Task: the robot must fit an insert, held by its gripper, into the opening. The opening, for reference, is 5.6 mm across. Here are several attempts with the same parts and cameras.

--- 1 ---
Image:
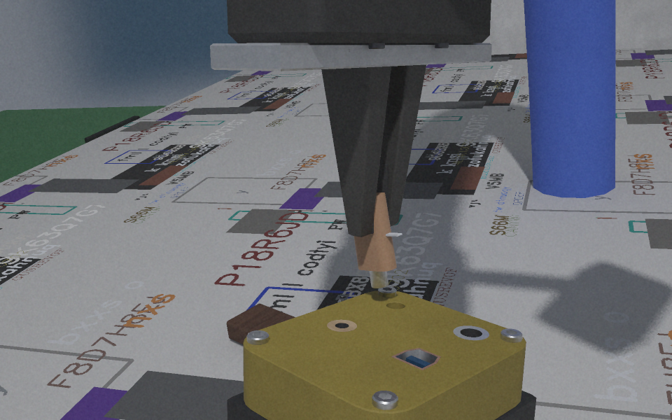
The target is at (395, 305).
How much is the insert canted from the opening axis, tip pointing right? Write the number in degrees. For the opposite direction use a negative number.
10
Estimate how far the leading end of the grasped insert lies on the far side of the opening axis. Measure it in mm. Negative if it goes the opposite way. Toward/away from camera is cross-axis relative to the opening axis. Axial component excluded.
1
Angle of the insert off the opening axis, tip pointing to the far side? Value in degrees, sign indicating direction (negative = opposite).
-4
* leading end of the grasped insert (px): (380, 285)
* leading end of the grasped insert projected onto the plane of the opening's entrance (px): (379, 303)
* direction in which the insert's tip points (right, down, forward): [0.15, 0.98, 0.15]

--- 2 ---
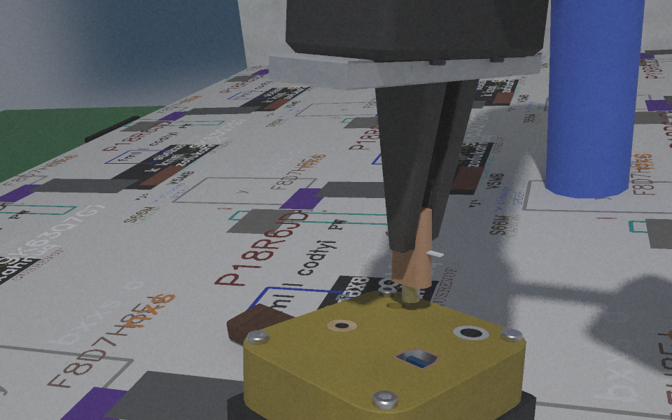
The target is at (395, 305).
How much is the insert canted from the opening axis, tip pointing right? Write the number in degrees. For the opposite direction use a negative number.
2
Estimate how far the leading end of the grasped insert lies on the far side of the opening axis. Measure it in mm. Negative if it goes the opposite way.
-3
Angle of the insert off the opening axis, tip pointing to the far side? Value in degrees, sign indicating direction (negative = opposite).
0
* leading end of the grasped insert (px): (410, 300)
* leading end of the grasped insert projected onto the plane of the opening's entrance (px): (410, 310)
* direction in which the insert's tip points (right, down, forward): [0.01, 0.97, 0.24]

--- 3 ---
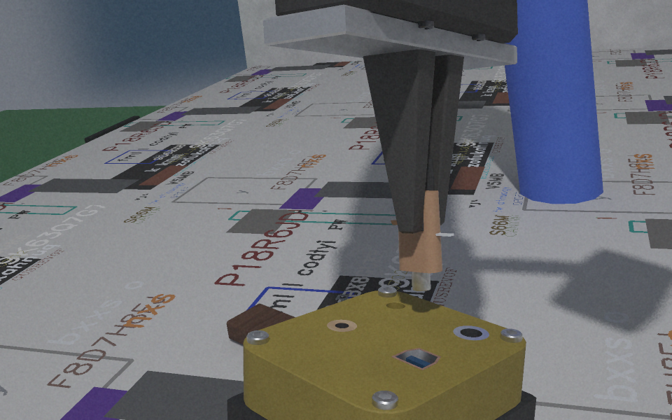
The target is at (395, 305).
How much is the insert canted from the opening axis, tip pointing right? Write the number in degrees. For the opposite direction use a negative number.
5
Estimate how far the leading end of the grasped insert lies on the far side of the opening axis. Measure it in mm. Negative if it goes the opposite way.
-9
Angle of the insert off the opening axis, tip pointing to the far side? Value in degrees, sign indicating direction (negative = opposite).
-8
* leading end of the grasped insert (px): (421, 289)
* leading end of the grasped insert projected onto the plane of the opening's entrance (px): (419, 318)
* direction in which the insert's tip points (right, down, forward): [0.05, 0.99, 0.10]

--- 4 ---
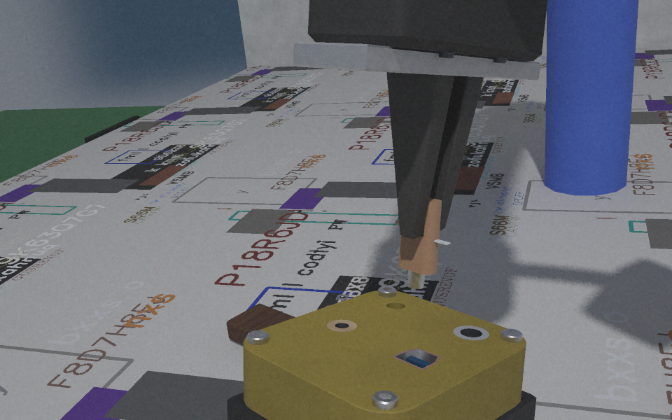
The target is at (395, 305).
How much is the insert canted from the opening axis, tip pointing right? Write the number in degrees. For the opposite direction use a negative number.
-2
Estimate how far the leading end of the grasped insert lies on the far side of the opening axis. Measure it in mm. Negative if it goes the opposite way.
9
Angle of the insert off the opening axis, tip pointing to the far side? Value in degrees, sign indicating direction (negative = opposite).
-3
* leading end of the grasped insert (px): (415, 286)
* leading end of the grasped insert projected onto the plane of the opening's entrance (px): (415, 295)
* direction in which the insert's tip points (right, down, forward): [-0.06, 0.98, 0.20]

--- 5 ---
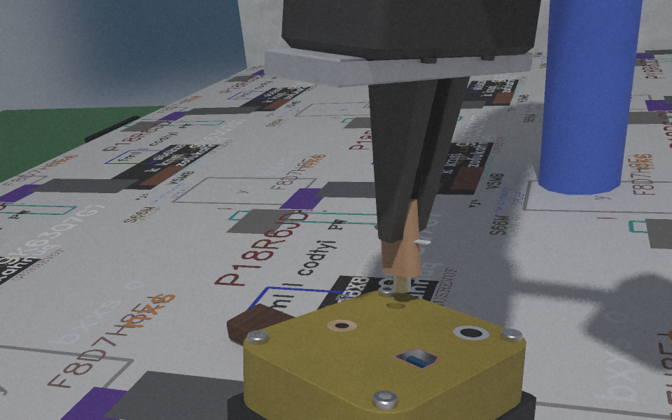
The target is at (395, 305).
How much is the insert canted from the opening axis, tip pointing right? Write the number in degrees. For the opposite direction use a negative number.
5
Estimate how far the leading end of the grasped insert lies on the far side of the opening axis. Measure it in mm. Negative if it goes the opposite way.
2
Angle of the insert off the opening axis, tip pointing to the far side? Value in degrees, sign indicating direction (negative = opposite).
-4
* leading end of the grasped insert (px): (402, 290)
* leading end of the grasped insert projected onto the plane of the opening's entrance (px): (402, 302)
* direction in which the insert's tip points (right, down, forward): [0.07, 0.98, 0.17]

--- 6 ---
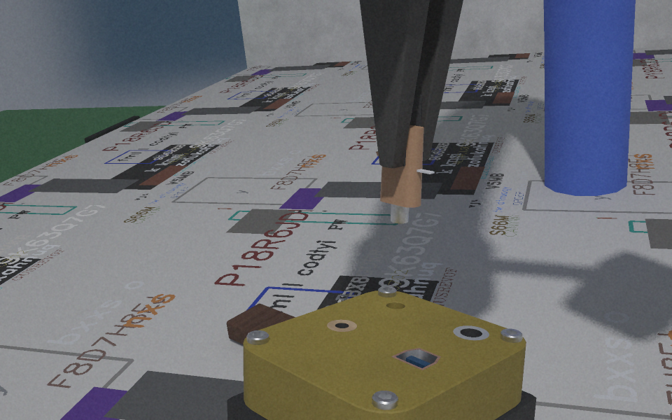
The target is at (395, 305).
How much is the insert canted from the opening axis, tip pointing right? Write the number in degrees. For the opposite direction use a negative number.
0
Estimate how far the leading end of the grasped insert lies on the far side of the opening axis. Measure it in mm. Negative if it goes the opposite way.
0
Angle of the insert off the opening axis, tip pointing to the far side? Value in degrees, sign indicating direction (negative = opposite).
0
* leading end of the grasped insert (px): (399, 221)
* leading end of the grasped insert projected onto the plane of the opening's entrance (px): (395, 305)
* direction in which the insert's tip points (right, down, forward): [-0.02, 0.97, 0.24]

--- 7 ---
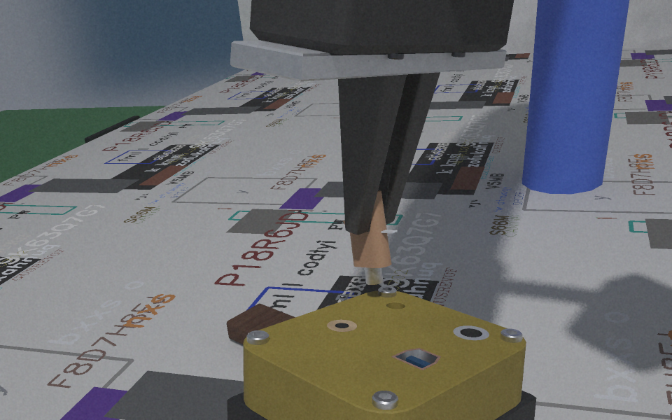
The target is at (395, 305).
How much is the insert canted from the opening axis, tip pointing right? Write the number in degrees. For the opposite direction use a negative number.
9
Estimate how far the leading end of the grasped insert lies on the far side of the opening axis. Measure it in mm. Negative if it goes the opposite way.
4
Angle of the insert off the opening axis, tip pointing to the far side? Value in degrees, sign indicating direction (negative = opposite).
-6
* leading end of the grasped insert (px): (374, 282)
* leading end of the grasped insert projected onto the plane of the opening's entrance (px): (374, 299)
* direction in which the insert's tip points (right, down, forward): [0.13, 0.98, 0.12]

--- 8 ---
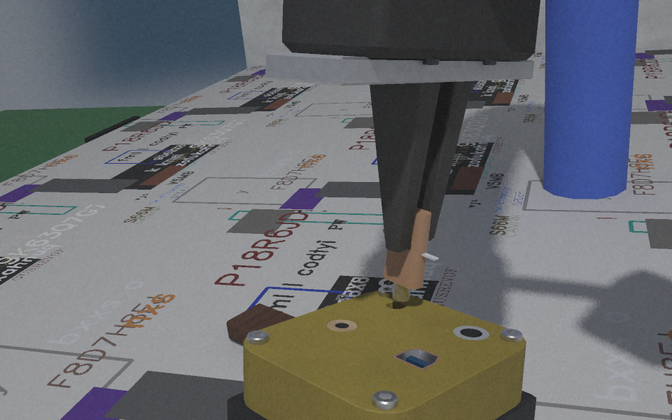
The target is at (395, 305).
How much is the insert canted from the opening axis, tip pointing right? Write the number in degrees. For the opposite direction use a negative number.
-4
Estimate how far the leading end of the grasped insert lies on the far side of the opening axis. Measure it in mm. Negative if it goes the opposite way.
0
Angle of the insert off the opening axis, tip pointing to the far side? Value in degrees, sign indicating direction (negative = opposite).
2
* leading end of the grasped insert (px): (400, 298)
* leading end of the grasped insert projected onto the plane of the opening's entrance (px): (400, 306)
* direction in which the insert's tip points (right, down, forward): [-0.09, 0.96, 0.28]
